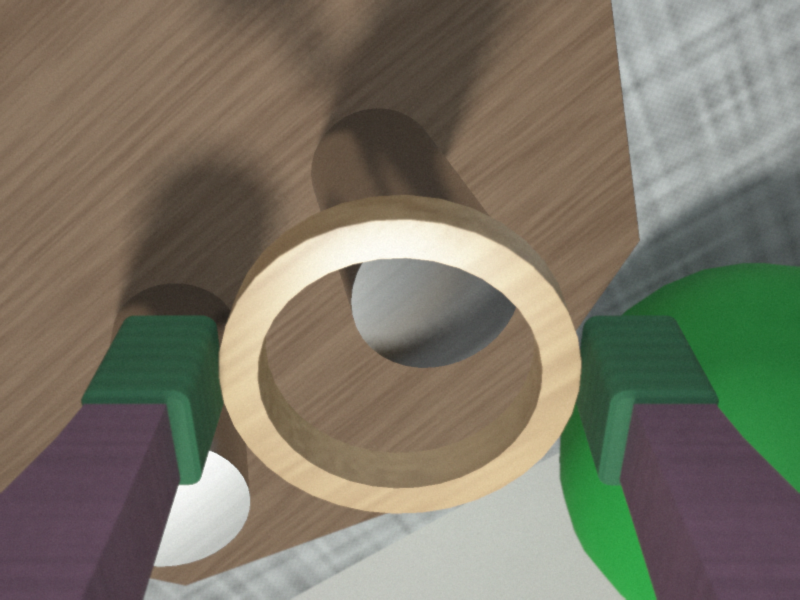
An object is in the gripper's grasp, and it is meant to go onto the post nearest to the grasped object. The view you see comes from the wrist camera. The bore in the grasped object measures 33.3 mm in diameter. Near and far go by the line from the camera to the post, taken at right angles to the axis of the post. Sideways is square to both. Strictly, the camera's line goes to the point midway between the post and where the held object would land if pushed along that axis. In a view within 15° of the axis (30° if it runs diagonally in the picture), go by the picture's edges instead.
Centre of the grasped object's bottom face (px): [399, 350]
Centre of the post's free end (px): [438, 295]
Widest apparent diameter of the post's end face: 175 px
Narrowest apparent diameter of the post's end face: 146 px
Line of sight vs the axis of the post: 33 degrees
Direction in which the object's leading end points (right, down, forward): [0.00, -0.51, 0.86]
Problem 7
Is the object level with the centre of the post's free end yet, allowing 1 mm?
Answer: No
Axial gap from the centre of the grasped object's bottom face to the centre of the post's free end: 12.3 mm
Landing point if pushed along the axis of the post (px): [381, 302]
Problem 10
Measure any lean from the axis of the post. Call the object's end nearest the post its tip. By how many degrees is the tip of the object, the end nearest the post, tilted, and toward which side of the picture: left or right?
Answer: 11° to the right
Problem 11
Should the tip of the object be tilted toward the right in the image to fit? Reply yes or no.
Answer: no
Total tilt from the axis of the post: 12 degrees
